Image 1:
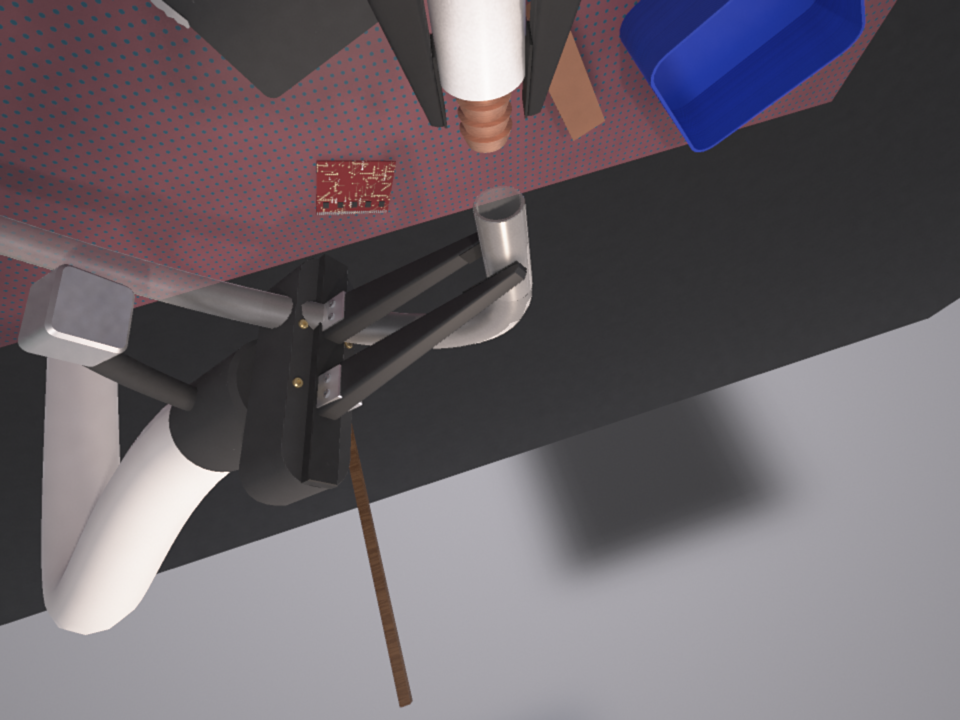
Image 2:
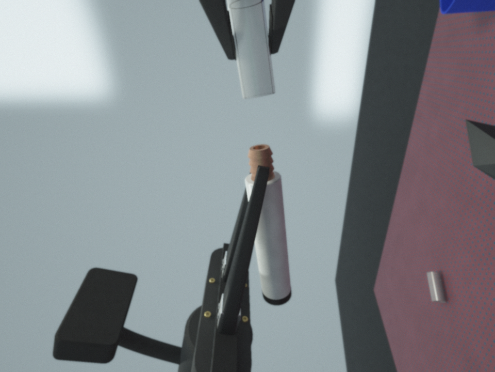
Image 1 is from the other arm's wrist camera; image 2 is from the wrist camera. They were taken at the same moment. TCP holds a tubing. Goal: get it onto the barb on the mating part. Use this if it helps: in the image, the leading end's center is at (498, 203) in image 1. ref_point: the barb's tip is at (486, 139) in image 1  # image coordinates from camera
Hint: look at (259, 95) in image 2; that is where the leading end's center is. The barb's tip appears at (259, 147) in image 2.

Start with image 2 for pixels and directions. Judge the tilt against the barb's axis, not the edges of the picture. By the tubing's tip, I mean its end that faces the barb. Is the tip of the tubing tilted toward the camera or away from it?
toward

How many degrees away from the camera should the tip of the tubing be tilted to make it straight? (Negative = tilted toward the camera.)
4°

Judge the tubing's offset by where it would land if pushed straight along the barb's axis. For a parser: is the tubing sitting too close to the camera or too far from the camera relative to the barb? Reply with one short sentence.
It is too far from the camera.

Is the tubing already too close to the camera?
No

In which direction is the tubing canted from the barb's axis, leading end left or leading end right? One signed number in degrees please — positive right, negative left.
+2

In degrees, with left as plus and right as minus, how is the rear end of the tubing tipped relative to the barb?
+2°

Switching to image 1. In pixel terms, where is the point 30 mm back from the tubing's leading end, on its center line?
(506, 259)

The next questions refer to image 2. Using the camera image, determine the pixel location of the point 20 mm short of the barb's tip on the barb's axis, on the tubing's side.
(255, 114)

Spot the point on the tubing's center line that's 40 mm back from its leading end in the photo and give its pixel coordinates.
(247, 15)

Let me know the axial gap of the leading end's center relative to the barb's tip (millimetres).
29.8 mm

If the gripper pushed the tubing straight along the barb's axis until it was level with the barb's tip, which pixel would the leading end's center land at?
(264, 145)

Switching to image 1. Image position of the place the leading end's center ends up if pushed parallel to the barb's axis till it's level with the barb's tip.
(494, 130)

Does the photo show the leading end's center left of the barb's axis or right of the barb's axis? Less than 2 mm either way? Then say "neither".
right
